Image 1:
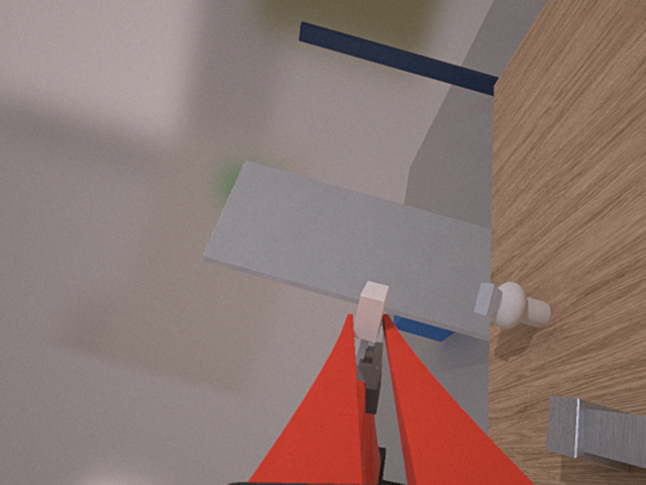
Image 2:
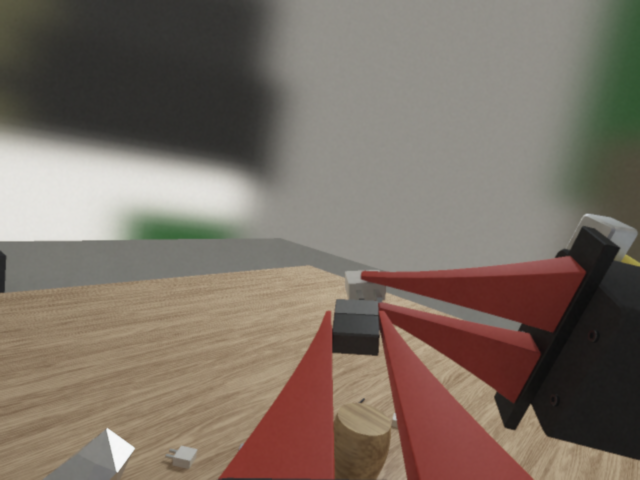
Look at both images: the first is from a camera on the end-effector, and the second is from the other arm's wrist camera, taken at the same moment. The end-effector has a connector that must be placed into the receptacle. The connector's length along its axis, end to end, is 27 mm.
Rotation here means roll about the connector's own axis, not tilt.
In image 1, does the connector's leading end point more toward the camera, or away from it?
away

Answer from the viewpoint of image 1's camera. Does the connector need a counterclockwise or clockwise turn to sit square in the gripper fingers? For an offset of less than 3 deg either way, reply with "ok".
counterclockwise

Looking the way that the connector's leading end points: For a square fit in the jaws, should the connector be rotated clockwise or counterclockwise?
counterclockwise

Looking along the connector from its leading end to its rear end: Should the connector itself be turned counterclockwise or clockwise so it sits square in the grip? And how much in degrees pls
clockwise, 13 deg

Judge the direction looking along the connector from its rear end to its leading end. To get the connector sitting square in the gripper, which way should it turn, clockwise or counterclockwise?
counterclockwise
